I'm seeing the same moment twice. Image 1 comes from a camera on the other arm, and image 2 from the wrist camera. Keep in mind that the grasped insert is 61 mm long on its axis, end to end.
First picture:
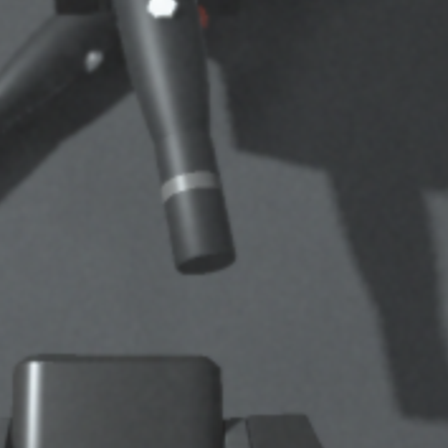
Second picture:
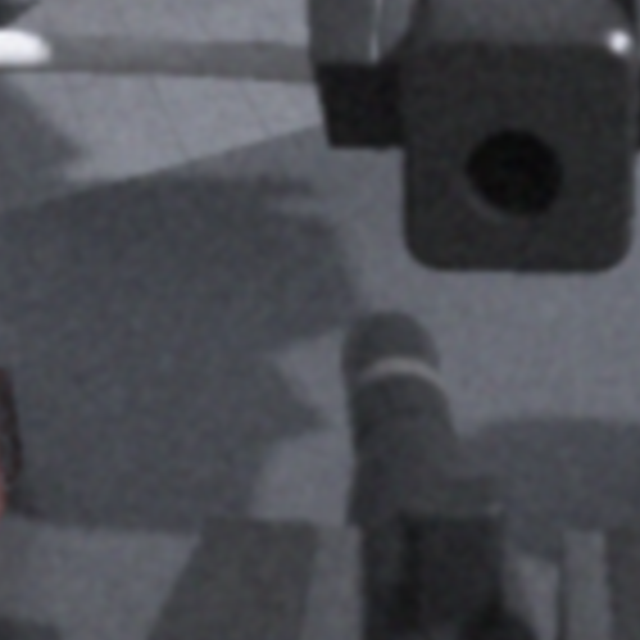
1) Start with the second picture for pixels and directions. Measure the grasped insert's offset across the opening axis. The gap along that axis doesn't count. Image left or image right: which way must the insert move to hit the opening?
Image right
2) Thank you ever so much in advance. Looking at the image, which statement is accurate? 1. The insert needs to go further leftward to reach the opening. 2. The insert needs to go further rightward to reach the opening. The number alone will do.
2
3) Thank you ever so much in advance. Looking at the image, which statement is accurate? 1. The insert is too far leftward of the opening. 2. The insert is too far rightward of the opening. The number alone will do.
1
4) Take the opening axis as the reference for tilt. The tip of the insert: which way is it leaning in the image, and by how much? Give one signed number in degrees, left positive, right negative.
9°
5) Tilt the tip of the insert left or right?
Right
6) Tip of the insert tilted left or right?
Left
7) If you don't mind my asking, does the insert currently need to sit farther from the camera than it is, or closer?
closer
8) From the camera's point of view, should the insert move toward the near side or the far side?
Toward the near side.
